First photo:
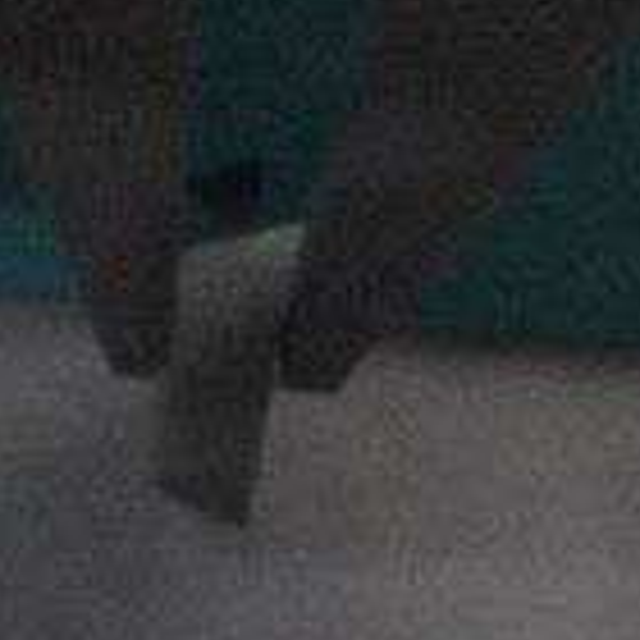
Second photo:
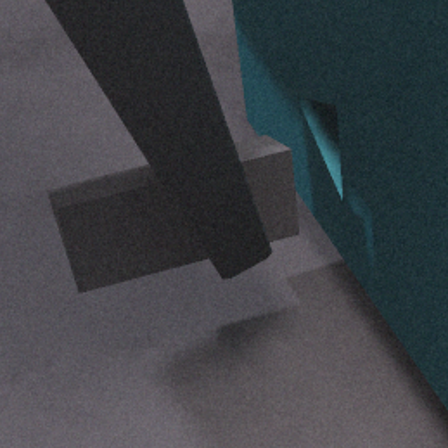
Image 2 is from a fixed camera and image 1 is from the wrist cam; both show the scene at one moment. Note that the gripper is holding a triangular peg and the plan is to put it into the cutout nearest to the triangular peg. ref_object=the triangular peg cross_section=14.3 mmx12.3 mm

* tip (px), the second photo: [285, 173]
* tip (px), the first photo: [257, 260]
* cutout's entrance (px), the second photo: [324, 134]
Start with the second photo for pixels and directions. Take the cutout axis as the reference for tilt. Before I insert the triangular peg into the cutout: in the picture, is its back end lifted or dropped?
Lifted
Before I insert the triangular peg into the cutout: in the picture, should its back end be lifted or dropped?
Dropped
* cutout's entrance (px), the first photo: [216, 200]
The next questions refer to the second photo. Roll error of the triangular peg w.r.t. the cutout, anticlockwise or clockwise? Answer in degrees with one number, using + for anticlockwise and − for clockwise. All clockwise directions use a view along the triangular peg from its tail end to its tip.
0
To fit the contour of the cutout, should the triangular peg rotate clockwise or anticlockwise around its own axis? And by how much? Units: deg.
0 deg
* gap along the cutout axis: 8 mm
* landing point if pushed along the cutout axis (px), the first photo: [261, 201]
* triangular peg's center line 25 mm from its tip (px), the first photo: [219, 457]
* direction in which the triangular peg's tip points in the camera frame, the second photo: [0.93, -0.29, 0.24]
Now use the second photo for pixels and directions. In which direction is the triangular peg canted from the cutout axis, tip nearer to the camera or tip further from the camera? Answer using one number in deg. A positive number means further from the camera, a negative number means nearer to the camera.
-4
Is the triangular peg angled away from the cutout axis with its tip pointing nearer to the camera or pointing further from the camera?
nearer
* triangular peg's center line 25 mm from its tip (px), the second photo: [94, 222]
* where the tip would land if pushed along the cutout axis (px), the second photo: [340, 154]
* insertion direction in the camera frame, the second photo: [0.88, -0.36, 0.29]
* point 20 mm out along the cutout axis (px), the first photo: [203, 353]
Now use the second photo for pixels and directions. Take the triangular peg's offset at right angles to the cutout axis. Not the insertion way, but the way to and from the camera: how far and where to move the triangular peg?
4 mm farther from the camera
